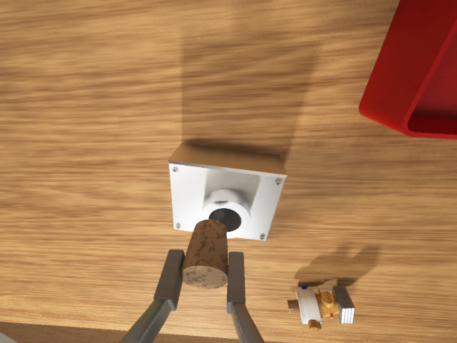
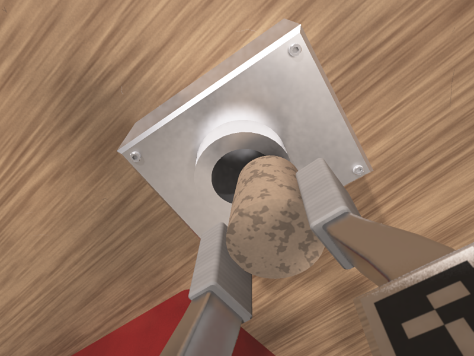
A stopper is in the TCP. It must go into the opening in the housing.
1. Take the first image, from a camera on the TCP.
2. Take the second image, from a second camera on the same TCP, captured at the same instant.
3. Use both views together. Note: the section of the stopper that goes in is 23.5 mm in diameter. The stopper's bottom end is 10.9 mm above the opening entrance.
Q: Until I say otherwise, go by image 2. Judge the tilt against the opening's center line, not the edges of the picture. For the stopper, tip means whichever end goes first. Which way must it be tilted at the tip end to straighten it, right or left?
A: left
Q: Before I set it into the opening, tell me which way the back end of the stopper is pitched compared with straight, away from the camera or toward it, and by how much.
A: Toward the camera by 3°
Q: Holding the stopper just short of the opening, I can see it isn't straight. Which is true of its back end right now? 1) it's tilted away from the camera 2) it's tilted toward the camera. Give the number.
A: 2
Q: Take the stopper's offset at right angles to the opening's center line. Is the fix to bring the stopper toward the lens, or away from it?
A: Away from the lens, 1.9 mm.
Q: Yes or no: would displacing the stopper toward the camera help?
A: No
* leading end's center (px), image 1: [210, 229]
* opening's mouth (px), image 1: [224, 220]
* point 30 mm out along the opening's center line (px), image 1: [220, 260]
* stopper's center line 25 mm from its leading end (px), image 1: [205, 268]
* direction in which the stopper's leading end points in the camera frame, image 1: [0.04, -0.58, 0.82]
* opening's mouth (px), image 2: [243, 178]
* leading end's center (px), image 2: [269, 184]
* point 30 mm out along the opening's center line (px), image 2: [250, 230]
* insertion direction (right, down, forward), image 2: [-0.04, -0.49, 0.87]
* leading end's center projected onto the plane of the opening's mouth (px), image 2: [265, 169]
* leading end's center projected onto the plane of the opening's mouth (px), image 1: [213, 217]
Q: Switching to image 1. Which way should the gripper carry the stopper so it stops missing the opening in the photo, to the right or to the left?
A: It should carry it to the right.
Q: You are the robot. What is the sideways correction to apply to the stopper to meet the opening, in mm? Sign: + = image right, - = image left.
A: +8.5 mm
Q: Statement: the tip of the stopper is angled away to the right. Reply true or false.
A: false
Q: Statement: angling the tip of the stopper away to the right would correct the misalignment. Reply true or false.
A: true
